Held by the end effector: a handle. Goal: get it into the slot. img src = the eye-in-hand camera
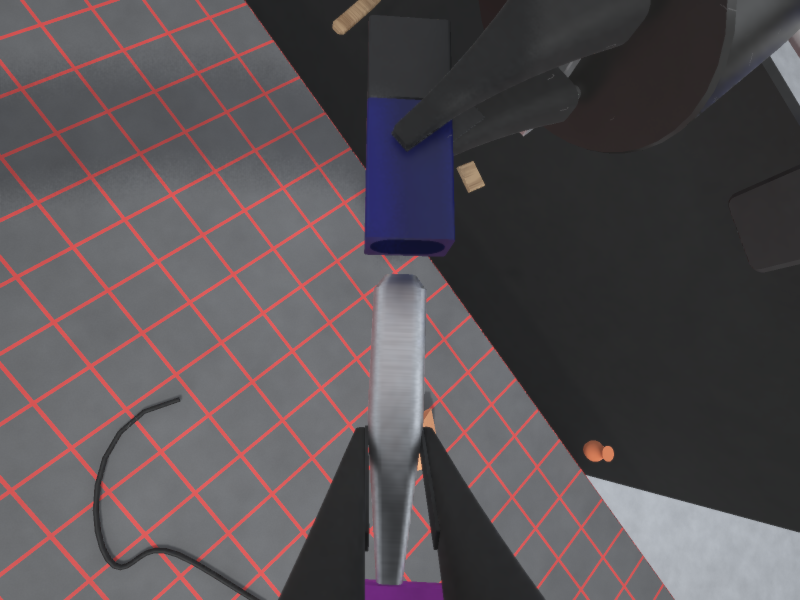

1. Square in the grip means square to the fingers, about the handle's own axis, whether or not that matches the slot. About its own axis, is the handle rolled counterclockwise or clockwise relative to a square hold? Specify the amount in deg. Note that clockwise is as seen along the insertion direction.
6 degrees counterclockwise
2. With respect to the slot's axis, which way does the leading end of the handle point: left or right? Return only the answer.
Right
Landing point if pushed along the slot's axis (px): [400, 263]
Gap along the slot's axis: 3.8 mm
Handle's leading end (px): [400, 276]
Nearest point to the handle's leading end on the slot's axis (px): [407, 262]
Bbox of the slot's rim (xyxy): [370, 239, 444, 254]
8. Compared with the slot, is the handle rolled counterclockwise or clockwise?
Counterclockwise
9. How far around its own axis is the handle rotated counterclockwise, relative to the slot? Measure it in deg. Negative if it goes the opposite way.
6
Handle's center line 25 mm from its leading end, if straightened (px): [400, 366]
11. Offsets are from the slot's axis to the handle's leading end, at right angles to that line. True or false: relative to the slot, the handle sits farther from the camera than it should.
True
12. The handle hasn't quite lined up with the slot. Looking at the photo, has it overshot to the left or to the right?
It has overshot to the left.
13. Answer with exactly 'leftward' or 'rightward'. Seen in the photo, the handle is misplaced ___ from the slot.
leftward
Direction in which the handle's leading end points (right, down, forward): [0.04, -0.98, 0.19]
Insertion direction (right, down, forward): [0.00, -0.98, 0.19]
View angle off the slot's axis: 73 degrees
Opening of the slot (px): [407, 247]
